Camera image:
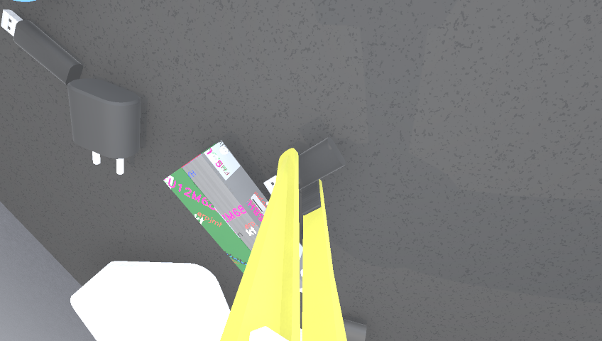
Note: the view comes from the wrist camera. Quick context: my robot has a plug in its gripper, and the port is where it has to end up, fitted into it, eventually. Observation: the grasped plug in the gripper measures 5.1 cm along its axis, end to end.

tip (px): (269, 189)
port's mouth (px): (259, 204)
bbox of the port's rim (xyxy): [251, 194, 266, 214]
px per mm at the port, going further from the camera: 1.0
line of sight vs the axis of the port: 54°
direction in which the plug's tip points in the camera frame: [-0.78, 0.45, 0.44]
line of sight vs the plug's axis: 56°
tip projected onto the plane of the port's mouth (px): (265, 191)
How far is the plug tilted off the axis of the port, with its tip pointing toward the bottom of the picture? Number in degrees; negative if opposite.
2
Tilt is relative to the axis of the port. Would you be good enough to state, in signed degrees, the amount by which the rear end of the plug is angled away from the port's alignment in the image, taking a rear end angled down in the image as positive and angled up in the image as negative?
-2°
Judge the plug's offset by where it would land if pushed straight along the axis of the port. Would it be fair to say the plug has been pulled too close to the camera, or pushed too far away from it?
pushed
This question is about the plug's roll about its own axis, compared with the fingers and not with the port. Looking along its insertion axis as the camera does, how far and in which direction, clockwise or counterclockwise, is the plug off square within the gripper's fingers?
It's 25° clockwise off square in the fingers.
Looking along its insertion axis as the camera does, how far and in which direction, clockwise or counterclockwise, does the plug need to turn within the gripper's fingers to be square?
It needs to turn 25° counterclockwise in the fingers.
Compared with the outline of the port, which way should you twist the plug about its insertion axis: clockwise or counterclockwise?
Twist it counterclockwise.
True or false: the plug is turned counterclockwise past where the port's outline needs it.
False
